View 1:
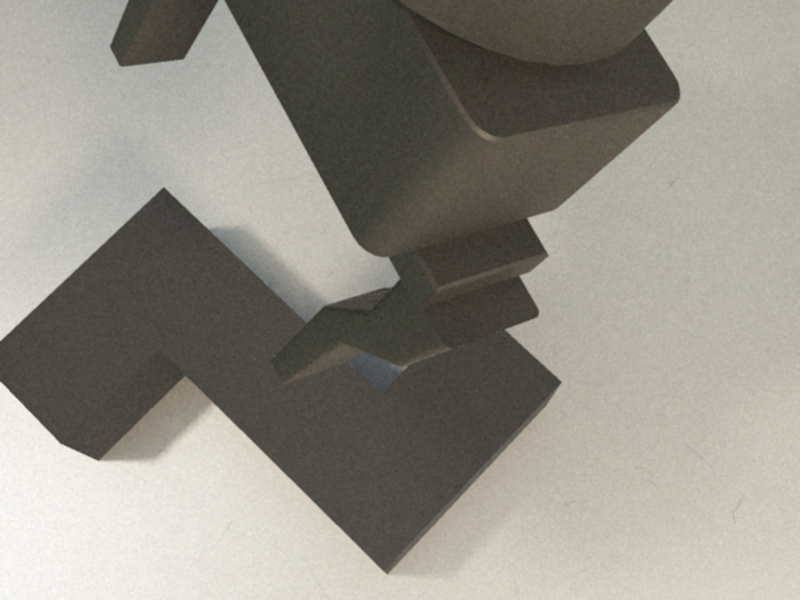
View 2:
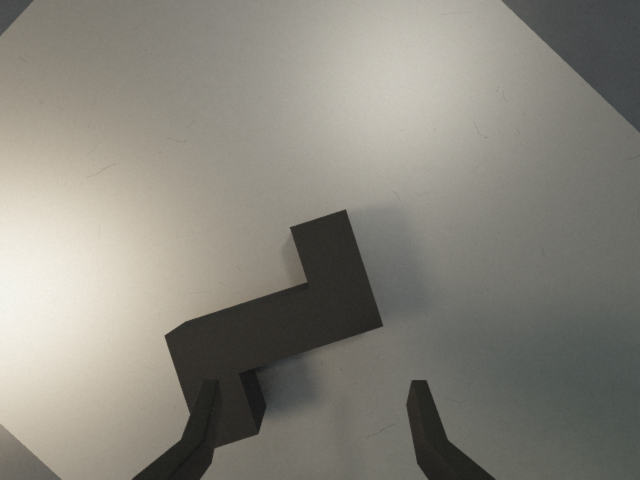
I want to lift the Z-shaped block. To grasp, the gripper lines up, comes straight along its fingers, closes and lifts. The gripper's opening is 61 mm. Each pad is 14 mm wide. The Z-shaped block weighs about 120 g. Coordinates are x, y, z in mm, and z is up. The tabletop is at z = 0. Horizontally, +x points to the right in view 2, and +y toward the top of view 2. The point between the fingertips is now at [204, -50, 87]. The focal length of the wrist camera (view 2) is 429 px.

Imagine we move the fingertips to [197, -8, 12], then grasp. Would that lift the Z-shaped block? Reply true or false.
false

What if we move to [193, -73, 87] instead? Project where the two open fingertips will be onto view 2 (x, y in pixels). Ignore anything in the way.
[184, 463] and [372, 463]

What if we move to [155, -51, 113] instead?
[10, 433] and [241, 433]

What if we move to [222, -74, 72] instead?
[280, 443] and [449, 444]

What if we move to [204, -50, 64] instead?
[234, 370] and [395, 371]

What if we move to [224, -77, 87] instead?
[280, 472] and [467, 472]

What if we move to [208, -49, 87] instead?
[231, 387] and [419, 387]

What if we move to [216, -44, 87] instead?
[255, 373] and [442, 374]

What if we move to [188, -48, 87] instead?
[170, 387] and [358, 387]
